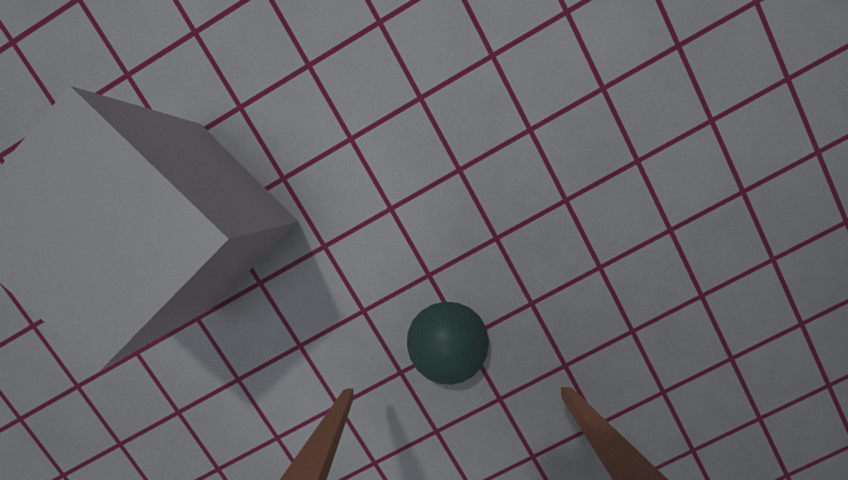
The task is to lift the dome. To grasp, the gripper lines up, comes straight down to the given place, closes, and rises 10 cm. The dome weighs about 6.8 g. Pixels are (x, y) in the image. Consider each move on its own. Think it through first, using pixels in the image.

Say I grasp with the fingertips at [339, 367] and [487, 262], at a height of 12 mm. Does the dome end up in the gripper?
Way in: clear.
Between the pads: nothing. They close 6 mm to the side of it.
Answer: No

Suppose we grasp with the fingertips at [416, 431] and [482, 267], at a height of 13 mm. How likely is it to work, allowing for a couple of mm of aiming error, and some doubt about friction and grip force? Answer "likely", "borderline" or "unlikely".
Way in: clear.
The fingers overlap it by 5 mm from their tips.
They meet a corner or a slope.
That's too steep for friction to hold.
Answer: unlikely
